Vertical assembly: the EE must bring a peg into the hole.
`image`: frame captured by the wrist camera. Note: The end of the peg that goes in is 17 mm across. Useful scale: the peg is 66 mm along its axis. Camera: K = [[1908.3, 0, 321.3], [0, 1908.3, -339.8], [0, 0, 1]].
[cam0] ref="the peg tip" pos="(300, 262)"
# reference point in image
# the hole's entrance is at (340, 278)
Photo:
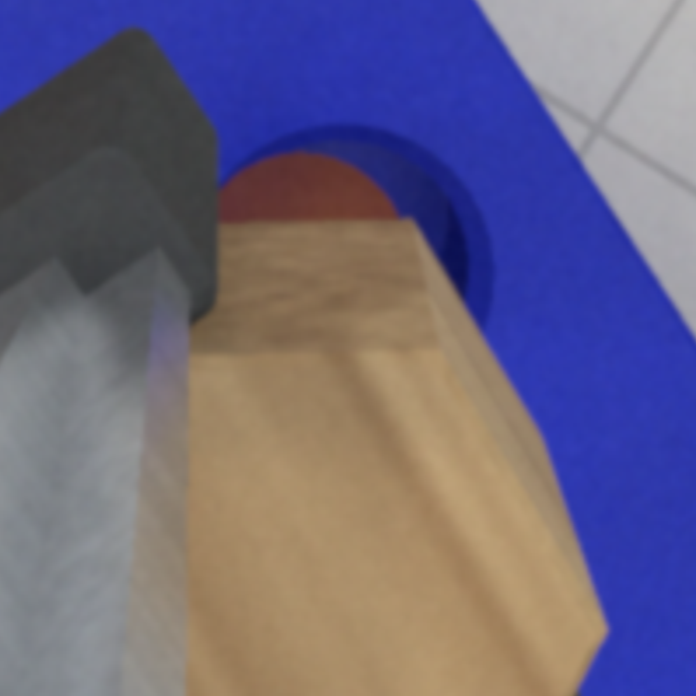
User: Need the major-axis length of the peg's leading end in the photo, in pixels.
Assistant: 220 px
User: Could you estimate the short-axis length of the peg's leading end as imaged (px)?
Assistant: 215 px
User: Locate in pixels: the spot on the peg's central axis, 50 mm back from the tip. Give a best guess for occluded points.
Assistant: (291, 504)
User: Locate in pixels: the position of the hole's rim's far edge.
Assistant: (360, 407)
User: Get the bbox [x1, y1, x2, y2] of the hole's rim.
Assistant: [208, 147, 471, 409]
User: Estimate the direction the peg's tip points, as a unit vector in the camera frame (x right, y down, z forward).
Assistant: [0.00, 0.06, 1.00]
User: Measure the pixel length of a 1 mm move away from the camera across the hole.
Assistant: 12.2
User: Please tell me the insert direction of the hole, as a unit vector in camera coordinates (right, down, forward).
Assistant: [-0.05, -0.02, 1.00]
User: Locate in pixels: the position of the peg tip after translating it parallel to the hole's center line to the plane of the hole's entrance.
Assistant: (297, 241)
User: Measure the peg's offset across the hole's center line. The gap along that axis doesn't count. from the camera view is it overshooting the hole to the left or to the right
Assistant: to the left
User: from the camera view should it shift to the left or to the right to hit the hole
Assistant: to the right
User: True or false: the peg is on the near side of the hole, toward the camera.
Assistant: True
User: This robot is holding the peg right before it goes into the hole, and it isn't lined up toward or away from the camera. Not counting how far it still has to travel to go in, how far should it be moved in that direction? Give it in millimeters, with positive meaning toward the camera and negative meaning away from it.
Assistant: -4 mm
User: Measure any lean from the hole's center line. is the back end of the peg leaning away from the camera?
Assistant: no
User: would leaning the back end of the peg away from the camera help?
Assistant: yes
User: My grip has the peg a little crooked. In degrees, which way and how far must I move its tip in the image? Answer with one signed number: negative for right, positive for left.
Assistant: 2°
